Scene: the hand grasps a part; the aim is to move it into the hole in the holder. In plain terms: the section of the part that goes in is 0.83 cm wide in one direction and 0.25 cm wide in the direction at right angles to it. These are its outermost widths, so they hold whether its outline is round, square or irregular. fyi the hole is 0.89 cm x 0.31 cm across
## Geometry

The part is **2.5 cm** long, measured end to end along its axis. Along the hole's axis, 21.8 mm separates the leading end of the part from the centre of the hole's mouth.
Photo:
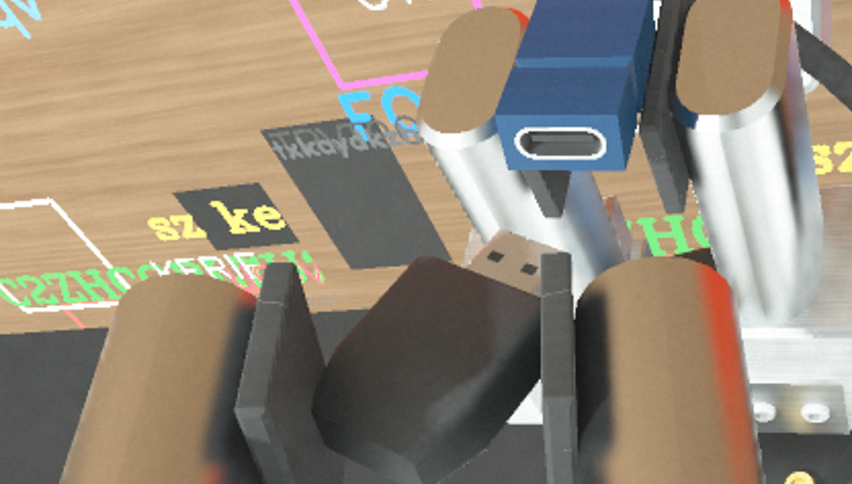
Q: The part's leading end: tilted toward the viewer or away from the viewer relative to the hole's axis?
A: toward

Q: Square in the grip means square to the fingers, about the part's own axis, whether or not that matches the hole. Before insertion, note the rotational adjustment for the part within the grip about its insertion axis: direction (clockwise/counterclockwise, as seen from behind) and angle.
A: Clockwise, 8.1°

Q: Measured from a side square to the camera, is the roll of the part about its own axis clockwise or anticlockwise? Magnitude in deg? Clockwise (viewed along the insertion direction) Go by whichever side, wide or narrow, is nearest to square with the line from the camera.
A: anticlockwise, 35.7 deg

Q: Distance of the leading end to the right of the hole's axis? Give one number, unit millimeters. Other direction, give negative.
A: +0.7

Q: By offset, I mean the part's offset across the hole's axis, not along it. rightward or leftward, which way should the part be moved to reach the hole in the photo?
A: leftward

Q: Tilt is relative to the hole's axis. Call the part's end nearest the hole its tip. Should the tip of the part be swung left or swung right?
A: It should be swung left.

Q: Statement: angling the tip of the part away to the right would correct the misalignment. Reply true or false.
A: false

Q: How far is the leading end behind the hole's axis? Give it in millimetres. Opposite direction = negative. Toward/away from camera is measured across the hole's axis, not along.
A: -6.5

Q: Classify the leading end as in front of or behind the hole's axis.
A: in front
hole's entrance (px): (560, 143)
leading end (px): (535, 248)
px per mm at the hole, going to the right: 9.6
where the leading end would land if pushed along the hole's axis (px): (582, 97)
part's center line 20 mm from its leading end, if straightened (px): (481, 424)
